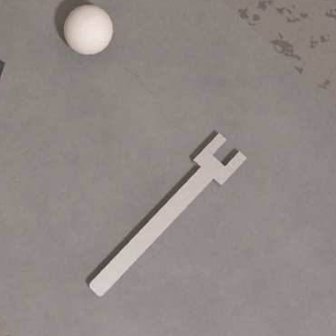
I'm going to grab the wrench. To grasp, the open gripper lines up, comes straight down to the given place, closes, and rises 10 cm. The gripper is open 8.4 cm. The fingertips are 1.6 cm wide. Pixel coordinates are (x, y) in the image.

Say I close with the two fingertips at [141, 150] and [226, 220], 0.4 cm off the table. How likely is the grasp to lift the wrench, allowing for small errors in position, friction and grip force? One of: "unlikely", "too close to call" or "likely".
likely
